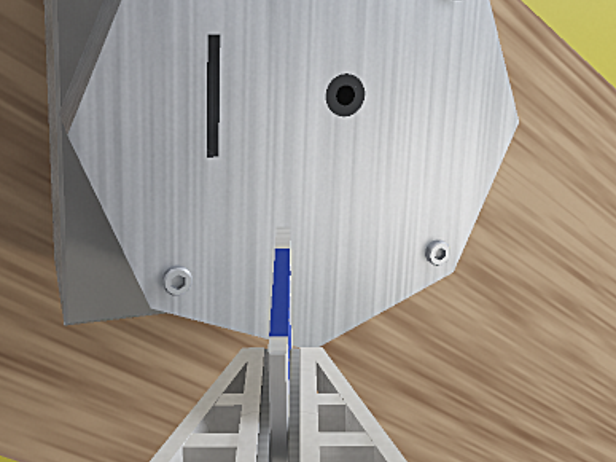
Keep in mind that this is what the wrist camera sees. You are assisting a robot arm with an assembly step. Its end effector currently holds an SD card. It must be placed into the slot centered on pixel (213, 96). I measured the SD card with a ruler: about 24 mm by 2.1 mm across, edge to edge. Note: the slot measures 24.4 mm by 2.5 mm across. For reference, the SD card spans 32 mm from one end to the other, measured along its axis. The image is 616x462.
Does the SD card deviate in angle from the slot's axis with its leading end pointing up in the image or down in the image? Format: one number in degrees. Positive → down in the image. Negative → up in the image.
-7

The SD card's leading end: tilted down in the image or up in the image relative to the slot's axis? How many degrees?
7° up

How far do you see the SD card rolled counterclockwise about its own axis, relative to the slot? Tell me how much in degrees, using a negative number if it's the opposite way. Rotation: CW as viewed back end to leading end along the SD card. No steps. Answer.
4

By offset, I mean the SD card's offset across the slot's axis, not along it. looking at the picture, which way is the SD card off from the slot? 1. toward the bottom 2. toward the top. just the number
1

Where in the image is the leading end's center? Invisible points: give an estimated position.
x=284, y=296

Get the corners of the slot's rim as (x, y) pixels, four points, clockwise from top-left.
x=207, y=34, x=220, y=34, x=218, y=157, x=206, y=157

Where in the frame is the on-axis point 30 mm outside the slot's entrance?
x=261, y=119

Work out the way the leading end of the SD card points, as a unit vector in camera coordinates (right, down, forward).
[0.00, -0.34, 0.94]

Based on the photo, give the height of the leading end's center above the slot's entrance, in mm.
39

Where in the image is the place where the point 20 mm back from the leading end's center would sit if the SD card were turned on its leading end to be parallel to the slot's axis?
x=337, y=354

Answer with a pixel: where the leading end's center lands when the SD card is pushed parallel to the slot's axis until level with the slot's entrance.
x=219, y=224
